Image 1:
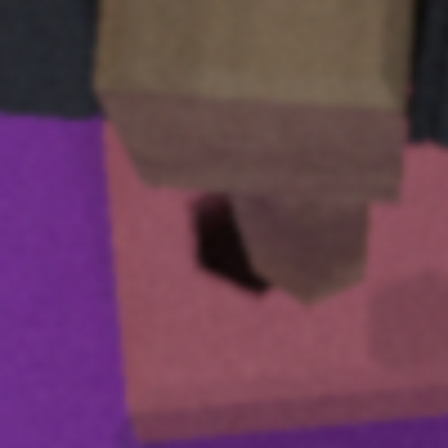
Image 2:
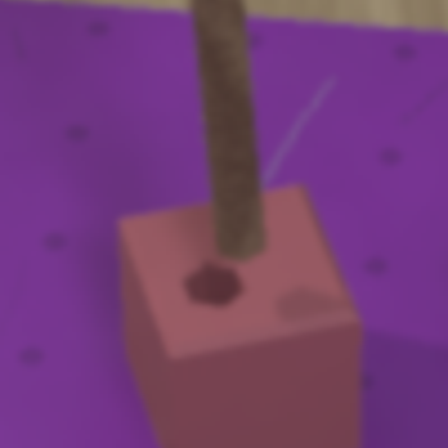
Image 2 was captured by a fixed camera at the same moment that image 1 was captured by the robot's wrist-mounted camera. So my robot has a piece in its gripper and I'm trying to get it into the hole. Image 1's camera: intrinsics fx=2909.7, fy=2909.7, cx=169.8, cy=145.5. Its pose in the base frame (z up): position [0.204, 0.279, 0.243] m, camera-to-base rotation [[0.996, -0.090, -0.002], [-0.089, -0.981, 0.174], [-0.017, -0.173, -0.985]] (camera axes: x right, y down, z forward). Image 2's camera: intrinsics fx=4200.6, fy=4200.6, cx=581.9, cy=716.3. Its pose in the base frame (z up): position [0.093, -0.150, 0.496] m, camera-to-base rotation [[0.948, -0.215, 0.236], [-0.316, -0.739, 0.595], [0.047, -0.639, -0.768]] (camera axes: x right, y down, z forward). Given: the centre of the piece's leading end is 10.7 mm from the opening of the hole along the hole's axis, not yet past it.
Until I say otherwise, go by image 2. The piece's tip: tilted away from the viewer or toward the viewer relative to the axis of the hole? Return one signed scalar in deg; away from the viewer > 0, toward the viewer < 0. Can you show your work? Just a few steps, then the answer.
If it were straight, the piece would be seen about 46° from end-on
It's seen about 46° from end-on
Its rear end leans 46 - 46 = 0°
Answer: 0

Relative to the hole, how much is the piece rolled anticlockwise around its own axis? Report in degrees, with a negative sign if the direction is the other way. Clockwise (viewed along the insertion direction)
-10

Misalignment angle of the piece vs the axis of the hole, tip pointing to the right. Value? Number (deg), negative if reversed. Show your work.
Tip at (240, 242)
30 mm back along its center line: (226, 98)
If it were straight, that would be at (237, 96)
The difference has a component of 10.9 px to the left
At about 6.74 px/mm, that's 10.9 / 6.74 = 1.6 mm
Its rear end leans asin(1.6 / 30) = 3° that way, so its tip points to the right
Answer: 3

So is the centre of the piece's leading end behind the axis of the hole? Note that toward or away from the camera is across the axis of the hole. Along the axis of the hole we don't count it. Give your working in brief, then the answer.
Tip at (240, 242), hole at (214, 283)
Gap along the axis ≈ 10.7 mm
Pushed straight in, it lands at (241, 292)
Its miss has a component of 9.1 px toward the viewer
Scale that way ≈ 4.5 px/mm
Offset = 9.1 / 4.5 = 2.0 mm
Answer: No

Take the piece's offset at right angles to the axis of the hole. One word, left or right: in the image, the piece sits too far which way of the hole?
right

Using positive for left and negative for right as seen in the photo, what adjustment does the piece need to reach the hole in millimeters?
+4.3 mm
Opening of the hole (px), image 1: (253, 228)
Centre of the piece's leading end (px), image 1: (312, 244)
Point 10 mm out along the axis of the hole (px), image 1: (255, 207)
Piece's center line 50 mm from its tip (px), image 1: (289, 113)
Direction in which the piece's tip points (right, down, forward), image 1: [0.07, 0.17, 0.98]
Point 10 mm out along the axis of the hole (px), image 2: (212, 237)
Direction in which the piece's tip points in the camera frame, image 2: [0.01, 0.63, 0.78]
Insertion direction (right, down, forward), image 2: [-0.05, 0.64, 0.77]
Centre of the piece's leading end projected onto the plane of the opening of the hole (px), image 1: (307, 264)
